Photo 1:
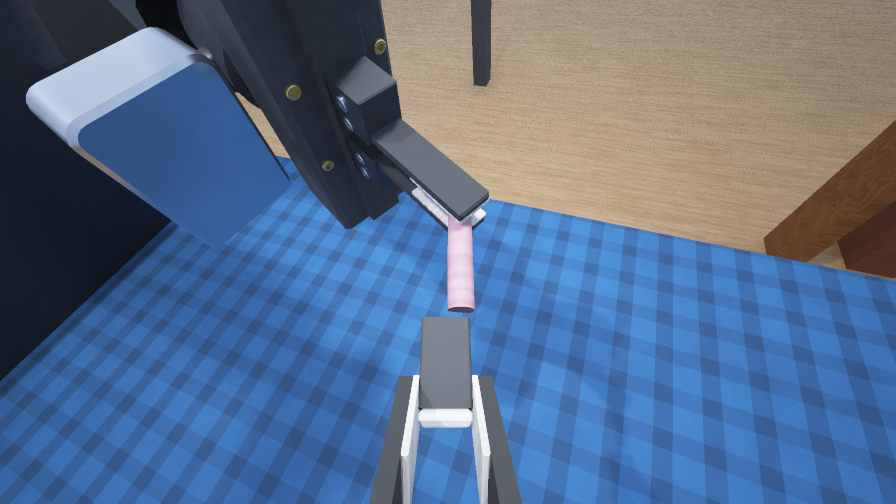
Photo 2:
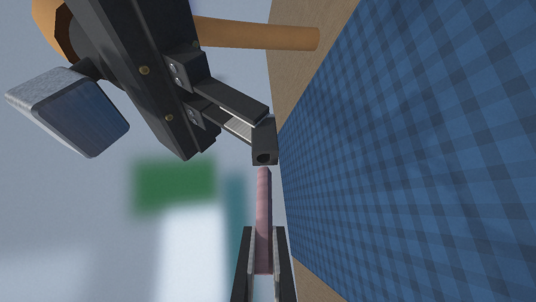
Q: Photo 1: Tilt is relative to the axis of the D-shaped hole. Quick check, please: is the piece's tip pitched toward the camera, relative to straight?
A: No
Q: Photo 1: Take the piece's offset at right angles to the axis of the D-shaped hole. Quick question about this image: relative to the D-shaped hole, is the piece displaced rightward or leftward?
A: It's displaced rightward.
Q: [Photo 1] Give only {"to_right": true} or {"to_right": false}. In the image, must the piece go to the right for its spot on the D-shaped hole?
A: {"to_right": false}
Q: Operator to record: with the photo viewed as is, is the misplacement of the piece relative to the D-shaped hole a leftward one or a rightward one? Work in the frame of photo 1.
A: Rightward
